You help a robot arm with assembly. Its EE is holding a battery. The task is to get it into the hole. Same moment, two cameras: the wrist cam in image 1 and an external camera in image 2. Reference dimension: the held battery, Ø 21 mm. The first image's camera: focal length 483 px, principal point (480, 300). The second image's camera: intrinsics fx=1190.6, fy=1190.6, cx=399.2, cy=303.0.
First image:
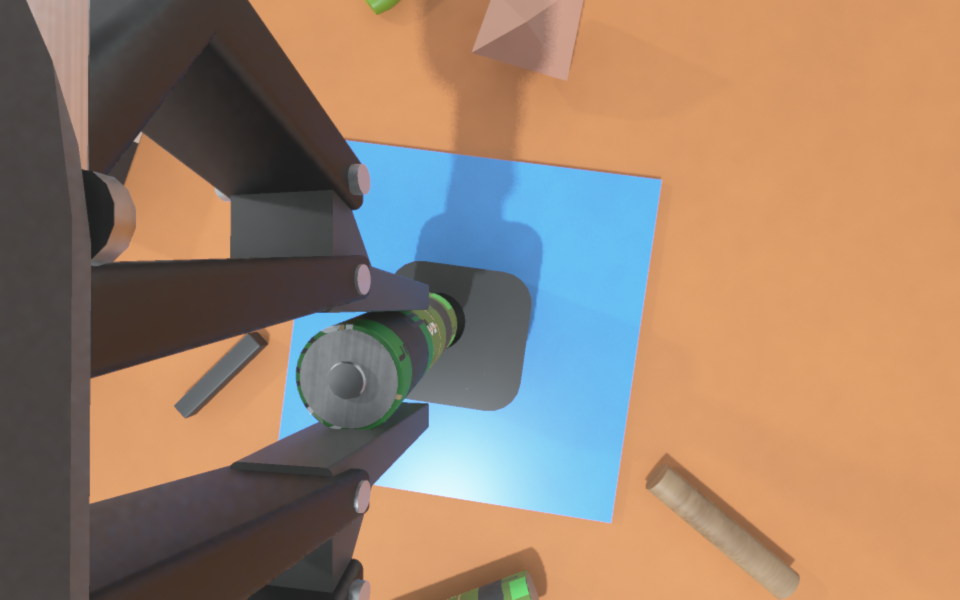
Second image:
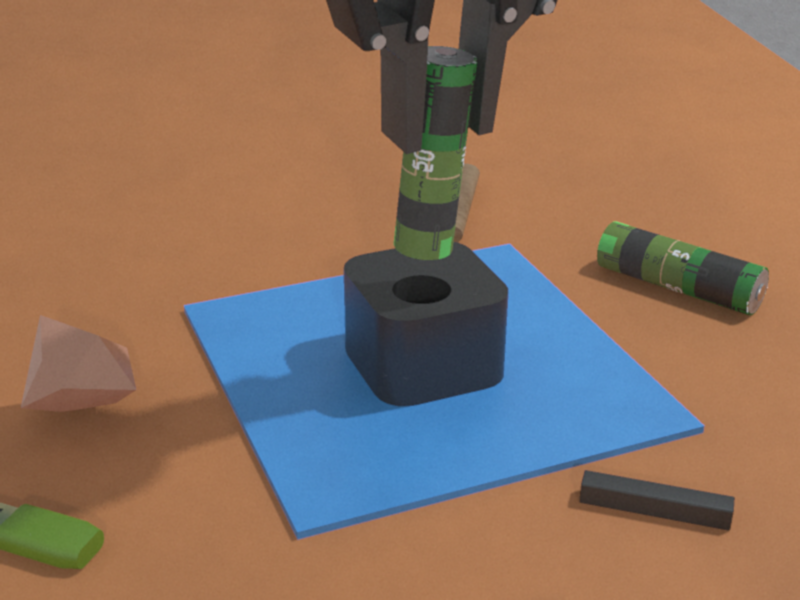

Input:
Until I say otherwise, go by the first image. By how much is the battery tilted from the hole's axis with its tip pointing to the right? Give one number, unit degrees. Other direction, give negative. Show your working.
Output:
Tip at (425, 323)
50 mm back along its center line: (380, 356)
If it were straight, that would be at (389, 338)
The difference has a component of 9.0 px to the left
At about 4.34 px/mm, that's 9.0 / 4.34 = 2.1 mm
Its tail end leans asin(2.1 / 50) = 2° that way, so its tip points to the right
Answer: +2
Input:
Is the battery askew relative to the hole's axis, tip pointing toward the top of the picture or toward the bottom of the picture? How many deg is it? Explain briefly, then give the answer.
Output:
Tip at (425, 323)
50 mm back along its center line: (380, 356)
If it were straight, that would be at (389, 338)
The difference has a component of 17.9 px toward the bottom of the picture
At about 4.38 px/mm, that's 17.9 / 4.38 = 4.1 mm
Its tail end leans asin(4.1 / 50) = 5° that way, so its tip points toward the top of the picture
Answer: 5 degrees up
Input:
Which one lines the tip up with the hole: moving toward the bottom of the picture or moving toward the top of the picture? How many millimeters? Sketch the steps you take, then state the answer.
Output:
Tip at (425, 323), hole at (436, 321)
Gap along the axis ≈ 17.7 mm
Pushed straight in, it lands at (433, 320)
Its miss has a component of 1.1 px toward the top of the picture
Scale that way ≈ 2.72 px/mm
Offset = 1.1 / 2.72 = 0.4 mm
Answer: 0.4 mm down
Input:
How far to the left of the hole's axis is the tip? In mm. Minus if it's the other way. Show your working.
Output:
Tip at (425, 323), hole at (436, 321)
Gap along the axis ≈ 17.7 mm
Pushed straight in, it lands at (433, 320)
Its miss has a component of 2.5 px to the left
Scale that way ≈ 2.71 px/mm
Offset = 2.5 / 2.71 = 0.9 mm
Answer: +0.9
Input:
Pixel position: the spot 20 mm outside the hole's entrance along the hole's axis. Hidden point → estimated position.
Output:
(427, 325)
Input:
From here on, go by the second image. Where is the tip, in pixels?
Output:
(422, 246)
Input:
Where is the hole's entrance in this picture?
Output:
(421, 289)
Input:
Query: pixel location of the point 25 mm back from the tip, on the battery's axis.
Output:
(430, 182)
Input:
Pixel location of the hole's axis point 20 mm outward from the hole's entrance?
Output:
(422, 239)
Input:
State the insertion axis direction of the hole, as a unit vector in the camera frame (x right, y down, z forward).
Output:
[0.00, 0.87, 0.50]
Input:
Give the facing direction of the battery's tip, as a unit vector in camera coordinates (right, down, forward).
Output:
[-0.09, 0.87, 0.49]
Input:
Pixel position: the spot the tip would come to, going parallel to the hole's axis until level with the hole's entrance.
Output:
(422, 290)
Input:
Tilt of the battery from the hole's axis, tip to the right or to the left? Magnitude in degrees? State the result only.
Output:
5 degrees left
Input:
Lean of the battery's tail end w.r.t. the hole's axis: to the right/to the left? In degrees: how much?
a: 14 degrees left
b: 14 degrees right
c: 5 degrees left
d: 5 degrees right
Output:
d
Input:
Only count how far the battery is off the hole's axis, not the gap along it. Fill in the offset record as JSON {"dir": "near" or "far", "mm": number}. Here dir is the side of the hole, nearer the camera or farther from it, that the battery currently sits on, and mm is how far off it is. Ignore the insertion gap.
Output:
{"dir": "near", "mm": 1.0}
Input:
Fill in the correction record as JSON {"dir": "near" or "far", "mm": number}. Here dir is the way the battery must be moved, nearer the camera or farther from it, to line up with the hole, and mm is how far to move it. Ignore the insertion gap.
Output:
{"dir": "far", "mm": 1.0}
